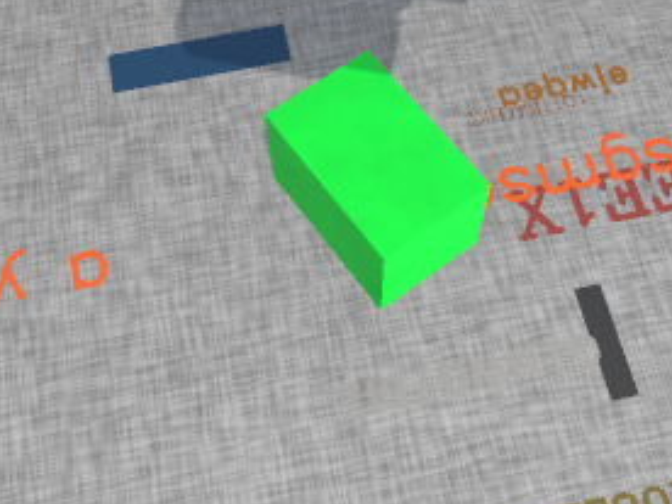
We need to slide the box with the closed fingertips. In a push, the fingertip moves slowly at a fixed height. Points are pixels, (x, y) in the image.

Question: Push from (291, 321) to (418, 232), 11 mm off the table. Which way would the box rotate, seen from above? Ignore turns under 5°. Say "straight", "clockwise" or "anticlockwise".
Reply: anticlockwise
